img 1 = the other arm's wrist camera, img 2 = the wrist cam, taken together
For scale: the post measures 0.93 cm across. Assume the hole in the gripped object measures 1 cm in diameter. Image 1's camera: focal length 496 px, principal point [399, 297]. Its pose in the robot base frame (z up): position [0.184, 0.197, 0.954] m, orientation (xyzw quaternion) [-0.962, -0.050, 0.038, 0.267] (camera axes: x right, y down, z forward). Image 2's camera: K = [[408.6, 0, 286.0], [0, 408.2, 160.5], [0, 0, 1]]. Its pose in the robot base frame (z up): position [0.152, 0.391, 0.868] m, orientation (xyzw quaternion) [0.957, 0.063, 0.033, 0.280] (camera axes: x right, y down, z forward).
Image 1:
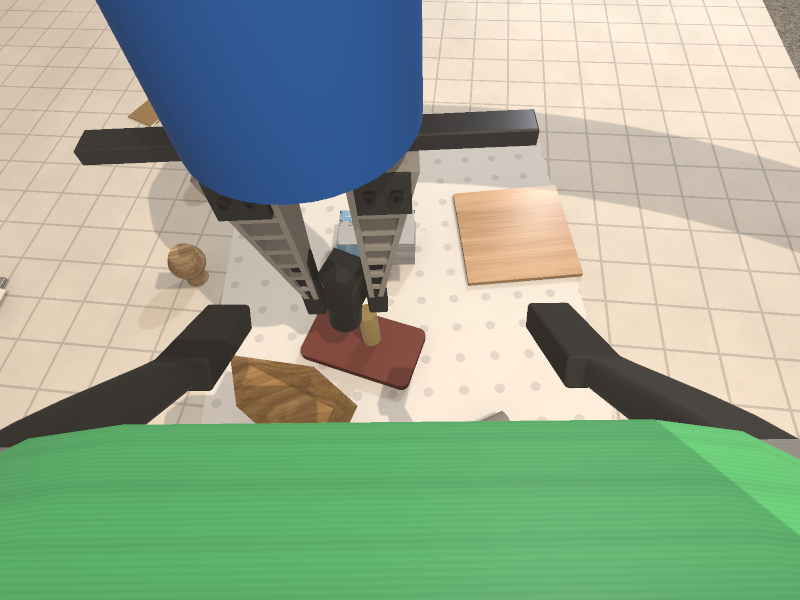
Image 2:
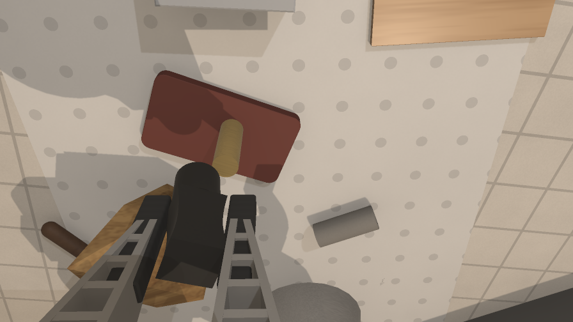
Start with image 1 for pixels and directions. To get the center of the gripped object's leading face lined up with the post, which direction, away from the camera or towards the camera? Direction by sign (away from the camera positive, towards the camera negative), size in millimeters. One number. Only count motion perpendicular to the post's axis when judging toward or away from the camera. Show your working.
Image 1: leading end at [345, 318], post at [366, 312]
Image 2: leading end at [197, 180], post at [225, 166]
Let g be the gap along the axis, d the offset away from image 1's camera, and s the offset to the right in image 1
s ≈ -10.4 mm
In image 1 it looks -0.7 mm out along the axis: 0.5 g + 0.86 d + 0.04 s = -0.7
In image 2 it looks 6.4 mm out along the axis: 0.56 g - 0.74 d - 0.36 s = 6.4
Solving: g = 2.4 mm, d = -1.7 mm
Answer: 1.7
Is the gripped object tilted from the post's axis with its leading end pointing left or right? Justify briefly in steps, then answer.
Leading end at [345, 318]
30 mm back along its center line: [344, 282]
If it were straight, that would be at [335, 283]
The difference has a component of 8.8 px right
At about 2.4 px/mm, that's 8.8 / 2.4 = 3.7 mm
Its rear end leans asin(3.7 / 30) = 7° that way, so its leading end points left
Answer: Left
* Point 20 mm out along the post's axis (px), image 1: [362, 290]
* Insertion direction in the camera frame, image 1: [0.05, 0.52, 0.85]
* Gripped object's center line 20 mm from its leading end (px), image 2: [195, 216]
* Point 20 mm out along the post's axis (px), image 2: [219, 201]
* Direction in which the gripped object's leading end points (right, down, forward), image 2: [-0.15, -0.51, 0.85]
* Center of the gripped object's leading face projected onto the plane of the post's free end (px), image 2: [198, 176]
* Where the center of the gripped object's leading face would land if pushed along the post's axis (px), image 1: [346, 320]
